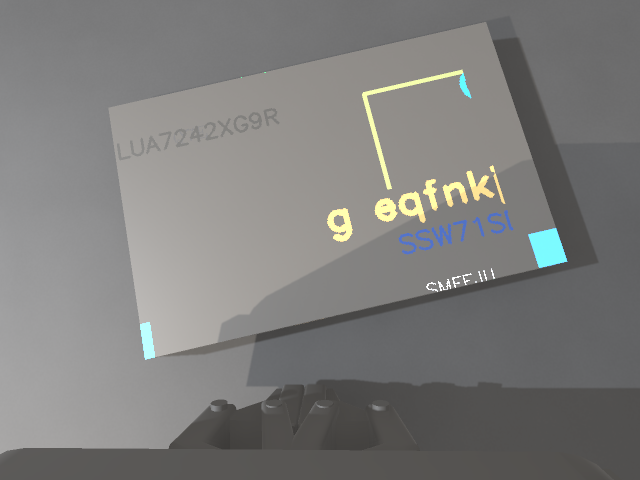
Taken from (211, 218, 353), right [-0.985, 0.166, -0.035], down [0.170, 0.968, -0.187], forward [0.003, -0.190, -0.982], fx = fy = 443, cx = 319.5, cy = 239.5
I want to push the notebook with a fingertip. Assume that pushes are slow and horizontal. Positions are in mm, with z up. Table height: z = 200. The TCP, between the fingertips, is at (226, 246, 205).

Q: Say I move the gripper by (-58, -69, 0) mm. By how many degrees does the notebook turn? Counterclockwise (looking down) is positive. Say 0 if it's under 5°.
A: 26

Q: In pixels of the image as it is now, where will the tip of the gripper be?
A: (438, 187)

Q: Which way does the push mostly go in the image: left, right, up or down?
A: up

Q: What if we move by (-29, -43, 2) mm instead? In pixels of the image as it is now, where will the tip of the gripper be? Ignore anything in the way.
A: (369, 272)
